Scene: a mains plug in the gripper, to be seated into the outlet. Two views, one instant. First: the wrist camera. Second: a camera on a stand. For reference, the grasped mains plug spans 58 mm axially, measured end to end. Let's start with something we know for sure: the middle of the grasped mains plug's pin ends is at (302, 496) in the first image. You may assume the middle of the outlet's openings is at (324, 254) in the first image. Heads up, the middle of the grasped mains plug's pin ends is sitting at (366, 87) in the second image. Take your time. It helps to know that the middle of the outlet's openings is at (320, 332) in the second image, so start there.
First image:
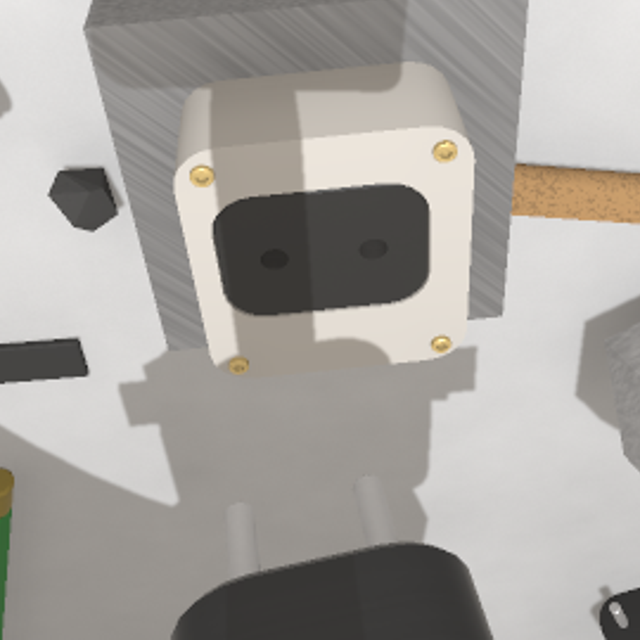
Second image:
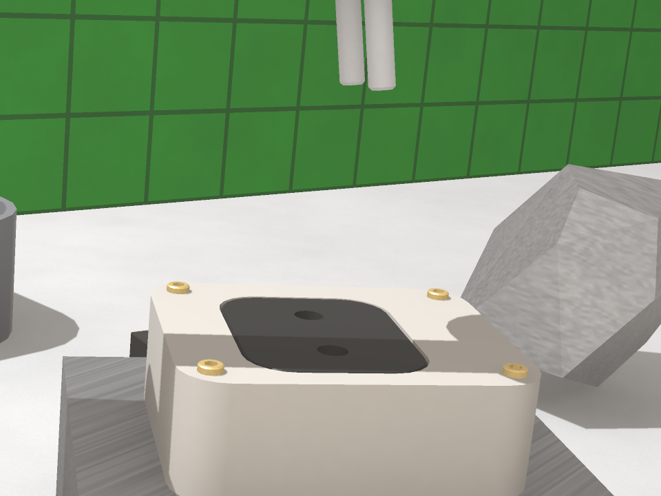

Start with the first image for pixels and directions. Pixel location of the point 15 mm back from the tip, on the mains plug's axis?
(321, 598)

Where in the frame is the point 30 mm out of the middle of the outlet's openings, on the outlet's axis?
(339, 391)

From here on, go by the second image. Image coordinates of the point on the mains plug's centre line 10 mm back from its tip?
(363, 25)

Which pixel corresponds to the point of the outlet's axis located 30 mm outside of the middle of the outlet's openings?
(336, 168)

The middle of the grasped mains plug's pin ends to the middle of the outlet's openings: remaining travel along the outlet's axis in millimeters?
45 mm

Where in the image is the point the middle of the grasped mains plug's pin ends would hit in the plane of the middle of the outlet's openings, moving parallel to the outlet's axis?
(339, 345)

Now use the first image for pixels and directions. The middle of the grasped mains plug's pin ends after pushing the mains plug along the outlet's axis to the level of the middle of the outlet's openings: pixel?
(288, 264)

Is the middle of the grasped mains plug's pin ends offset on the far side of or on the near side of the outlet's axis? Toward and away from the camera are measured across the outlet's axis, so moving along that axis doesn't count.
Far side

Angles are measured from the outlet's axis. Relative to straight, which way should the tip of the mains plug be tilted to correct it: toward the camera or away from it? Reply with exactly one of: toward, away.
toward

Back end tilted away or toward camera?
toward

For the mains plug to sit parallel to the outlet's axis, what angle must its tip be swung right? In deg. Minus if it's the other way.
6

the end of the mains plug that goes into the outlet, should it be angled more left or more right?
right

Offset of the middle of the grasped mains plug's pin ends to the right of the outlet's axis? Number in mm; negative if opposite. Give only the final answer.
-7

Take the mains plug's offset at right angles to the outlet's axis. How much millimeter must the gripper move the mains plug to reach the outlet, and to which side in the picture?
7 mm to the right

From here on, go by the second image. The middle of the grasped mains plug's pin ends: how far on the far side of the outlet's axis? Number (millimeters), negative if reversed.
-6

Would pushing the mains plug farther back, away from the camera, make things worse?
No
